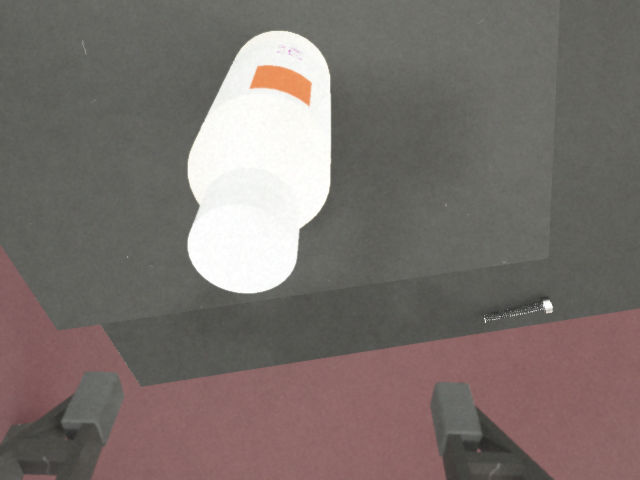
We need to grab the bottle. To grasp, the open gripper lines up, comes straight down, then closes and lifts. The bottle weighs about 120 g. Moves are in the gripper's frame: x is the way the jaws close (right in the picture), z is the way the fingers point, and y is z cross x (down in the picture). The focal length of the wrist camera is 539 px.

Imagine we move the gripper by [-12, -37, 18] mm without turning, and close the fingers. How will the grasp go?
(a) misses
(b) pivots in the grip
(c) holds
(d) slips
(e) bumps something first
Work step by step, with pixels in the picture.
Open fingertips: [73, 235] and [398, 245]
Their height above the table: 128 mm
Way in: clear.
The fingers overlap it by 4 mm from their tips.
Width at the pads: 27 mm
Once gripped, the pads press on it head-on.
Weight: about 120 g
Center of mass: [269, 133], 1 mm horizontally from the middle of where it's gripped
The pads can hold that.
Answer: c

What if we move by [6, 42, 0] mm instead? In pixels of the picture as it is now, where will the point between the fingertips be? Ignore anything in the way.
[299, 476]

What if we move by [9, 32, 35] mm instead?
[311, 371]

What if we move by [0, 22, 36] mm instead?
[285, 348]

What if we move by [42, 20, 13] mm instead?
[415, 401]
